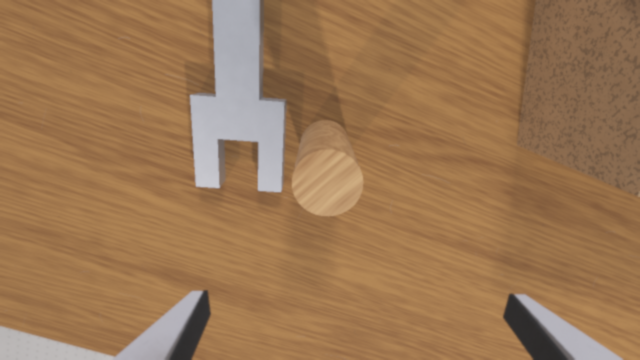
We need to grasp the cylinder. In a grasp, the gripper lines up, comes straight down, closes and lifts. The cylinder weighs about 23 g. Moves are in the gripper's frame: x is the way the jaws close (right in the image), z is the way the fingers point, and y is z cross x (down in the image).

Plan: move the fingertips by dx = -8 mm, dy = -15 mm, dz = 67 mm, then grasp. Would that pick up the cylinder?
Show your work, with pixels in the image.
Open fingertips: (236, 164) and (408, 166)
Their height above the table: 48 mm
Way in: clear.
The fingers overlap it by 16 mm from their tips.
Width at the pads: 27 mm
Once gripped, the pads press on it head-on.
Weight: about 23 g
Center of mass: (325, 160), 3 mm horizontally from the middle of where it's gripped
The pads can hold that.
Answer: Yes.
